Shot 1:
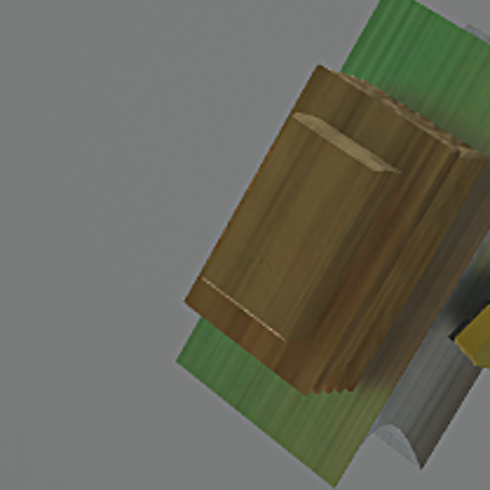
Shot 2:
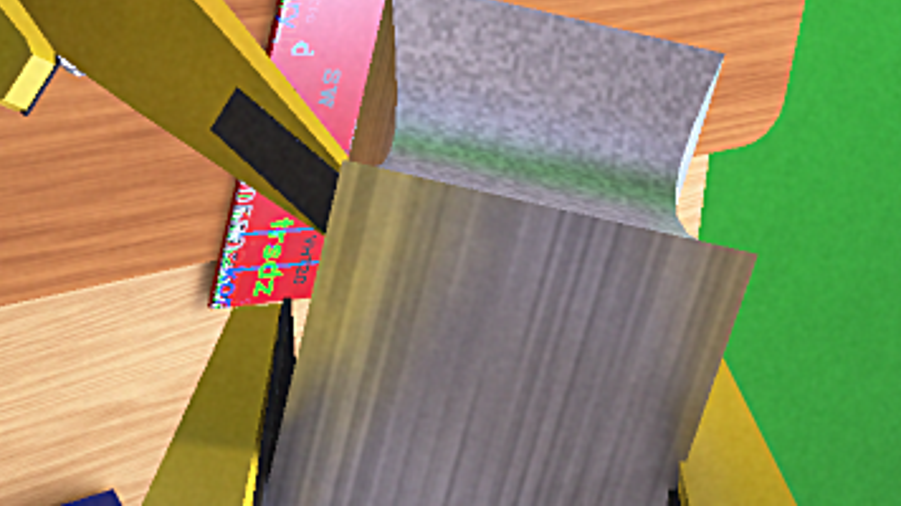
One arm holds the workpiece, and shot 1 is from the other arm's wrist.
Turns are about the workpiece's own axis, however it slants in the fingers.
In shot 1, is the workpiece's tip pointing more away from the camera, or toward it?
toward

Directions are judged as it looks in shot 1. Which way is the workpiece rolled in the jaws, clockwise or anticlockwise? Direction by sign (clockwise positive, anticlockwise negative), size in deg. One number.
-14

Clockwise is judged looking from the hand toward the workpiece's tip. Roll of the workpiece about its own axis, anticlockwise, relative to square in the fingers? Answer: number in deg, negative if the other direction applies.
-14
